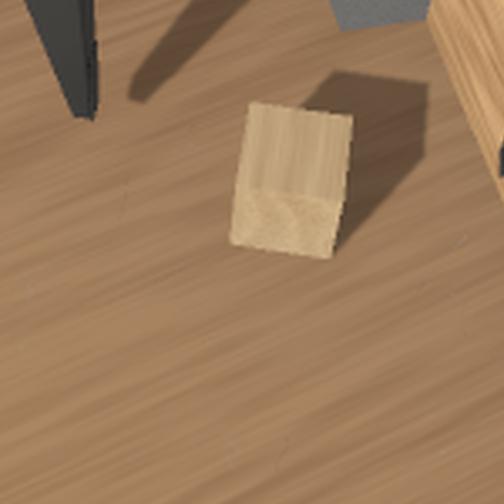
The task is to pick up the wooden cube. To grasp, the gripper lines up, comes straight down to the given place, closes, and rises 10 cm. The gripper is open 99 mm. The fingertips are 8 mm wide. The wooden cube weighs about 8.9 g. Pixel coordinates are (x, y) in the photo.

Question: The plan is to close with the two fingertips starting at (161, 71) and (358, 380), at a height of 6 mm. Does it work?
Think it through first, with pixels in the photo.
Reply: Way in: clear.
The fingers overlap it by 19 mm from their tips.
They meet a corner or a slope.
That's too steep for friction to hold.
Answer: No.
